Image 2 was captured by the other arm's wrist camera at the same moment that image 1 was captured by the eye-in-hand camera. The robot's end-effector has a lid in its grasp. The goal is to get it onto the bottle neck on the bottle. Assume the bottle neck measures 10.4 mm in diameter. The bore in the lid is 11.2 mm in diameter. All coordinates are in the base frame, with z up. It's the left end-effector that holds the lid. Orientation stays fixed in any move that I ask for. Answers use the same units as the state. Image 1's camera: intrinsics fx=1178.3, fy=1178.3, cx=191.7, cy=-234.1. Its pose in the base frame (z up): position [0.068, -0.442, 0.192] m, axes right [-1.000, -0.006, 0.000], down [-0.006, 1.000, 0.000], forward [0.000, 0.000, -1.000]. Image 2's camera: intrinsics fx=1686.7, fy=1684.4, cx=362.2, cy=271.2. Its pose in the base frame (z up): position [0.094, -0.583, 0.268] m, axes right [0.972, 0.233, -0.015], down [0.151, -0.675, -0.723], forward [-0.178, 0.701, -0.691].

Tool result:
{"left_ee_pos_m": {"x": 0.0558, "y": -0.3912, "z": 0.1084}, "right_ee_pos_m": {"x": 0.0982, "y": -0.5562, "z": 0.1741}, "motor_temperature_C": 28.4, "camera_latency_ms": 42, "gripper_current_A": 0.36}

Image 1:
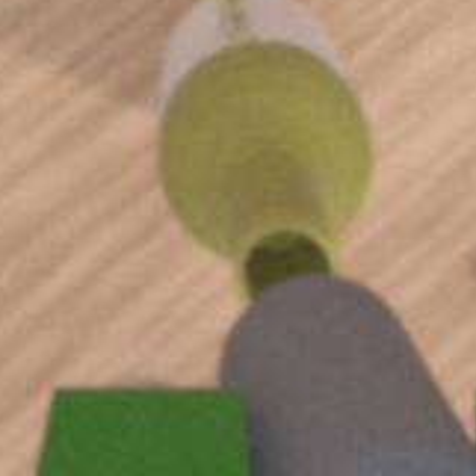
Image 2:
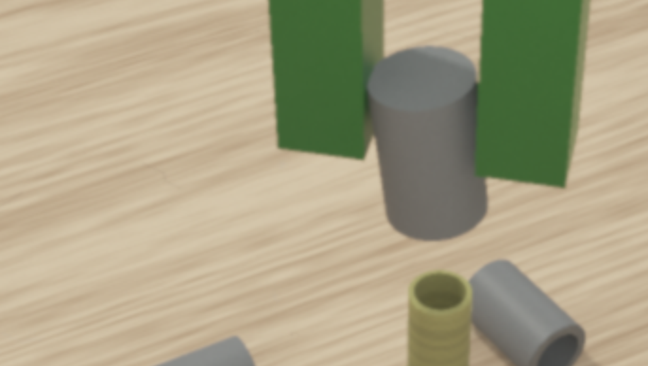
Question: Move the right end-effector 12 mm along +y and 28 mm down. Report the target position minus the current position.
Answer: {"x": 0.0000, "y": 0.0120, "z": -0.0280}

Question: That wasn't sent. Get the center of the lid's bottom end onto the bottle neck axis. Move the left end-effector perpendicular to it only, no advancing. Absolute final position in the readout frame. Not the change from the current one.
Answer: {"x": 0.0566, "y": -0.3914, "z": 0.1084}
